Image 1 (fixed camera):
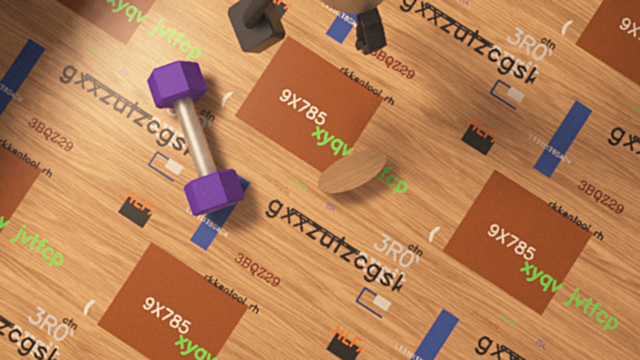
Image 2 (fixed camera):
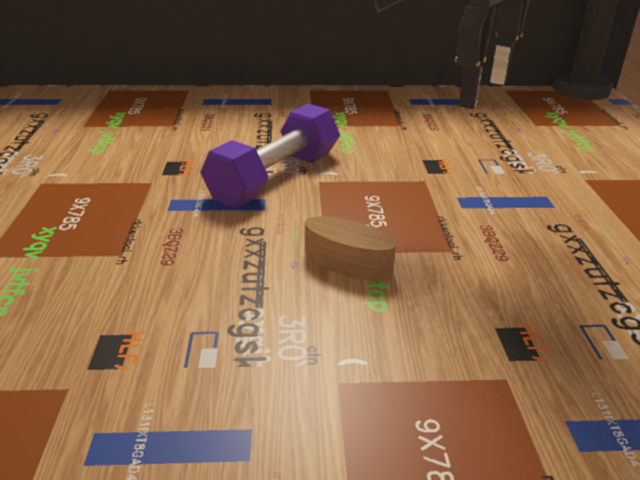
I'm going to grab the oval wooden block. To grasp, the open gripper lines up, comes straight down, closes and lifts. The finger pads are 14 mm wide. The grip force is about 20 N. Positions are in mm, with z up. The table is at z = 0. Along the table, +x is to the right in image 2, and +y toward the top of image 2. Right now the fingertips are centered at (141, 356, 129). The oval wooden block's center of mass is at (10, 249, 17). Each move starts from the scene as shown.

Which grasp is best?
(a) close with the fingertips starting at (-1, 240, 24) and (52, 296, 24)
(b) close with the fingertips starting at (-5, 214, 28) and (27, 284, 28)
(b)

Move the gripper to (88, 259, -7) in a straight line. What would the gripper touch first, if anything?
The table

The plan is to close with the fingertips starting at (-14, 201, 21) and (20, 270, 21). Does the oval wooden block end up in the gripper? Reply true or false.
true

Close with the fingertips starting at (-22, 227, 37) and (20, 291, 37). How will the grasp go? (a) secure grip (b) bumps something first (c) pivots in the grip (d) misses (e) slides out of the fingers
d
